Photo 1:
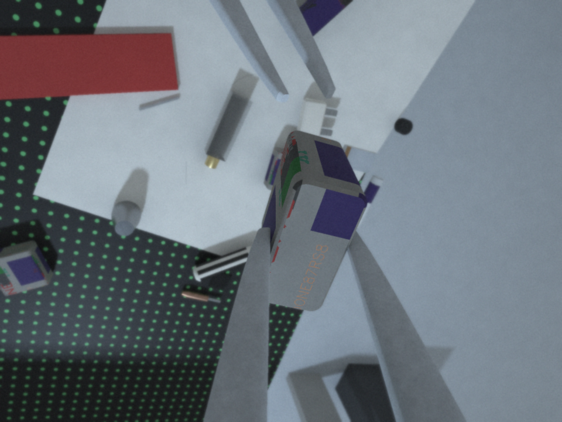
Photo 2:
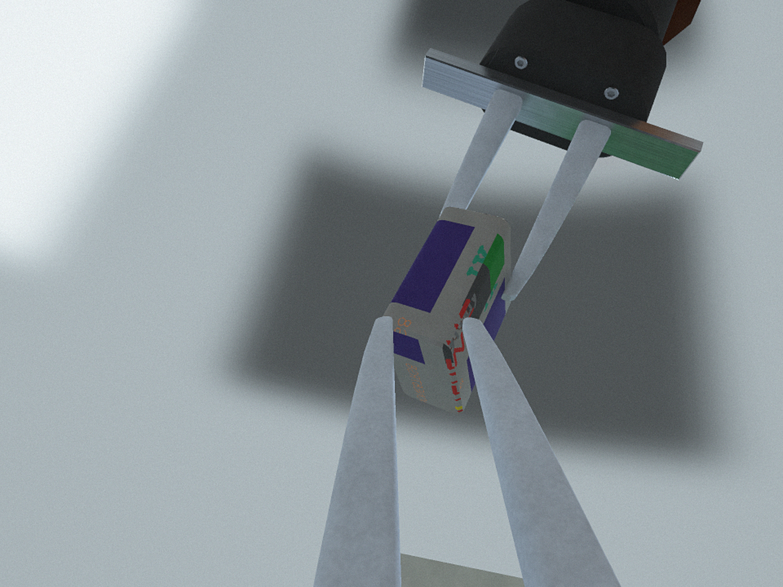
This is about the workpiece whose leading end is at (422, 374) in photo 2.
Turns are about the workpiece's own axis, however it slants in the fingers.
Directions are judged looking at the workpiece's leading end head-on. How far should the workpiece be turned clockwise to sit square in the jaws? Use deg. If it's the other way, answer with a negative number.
+14
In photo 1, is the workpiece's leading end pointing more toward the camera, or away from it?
away
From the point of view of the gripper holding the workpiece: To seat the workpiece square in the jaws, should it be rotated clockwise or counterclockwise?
counterclockwise
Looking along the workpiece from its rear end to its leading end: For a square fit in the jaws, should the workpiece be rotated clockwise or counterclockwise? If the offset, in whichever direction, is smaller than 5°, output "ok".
counterclockwise
